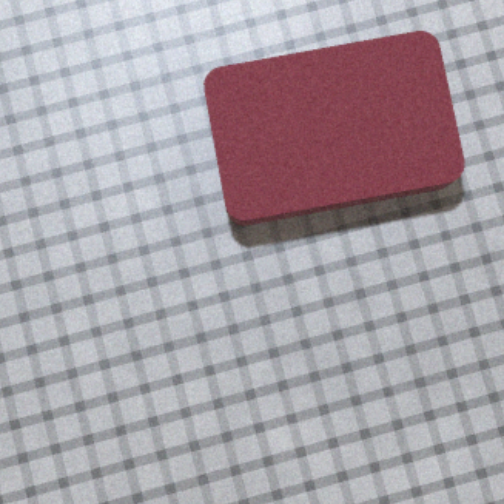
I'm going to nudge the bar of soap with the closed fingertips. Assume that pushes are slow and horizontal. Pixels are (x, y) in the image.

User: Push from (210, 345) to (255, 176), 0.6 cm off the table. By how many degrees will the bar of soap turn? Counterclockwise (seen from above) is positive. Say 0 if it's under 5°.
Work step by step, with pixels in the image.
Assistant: In the image, it goes mostly up.
The center of mass is at (331, 129).
The push's line passes left of the center of mass.
Pushing up, left of the center of mass, turns it clockwise.
Answer: -21
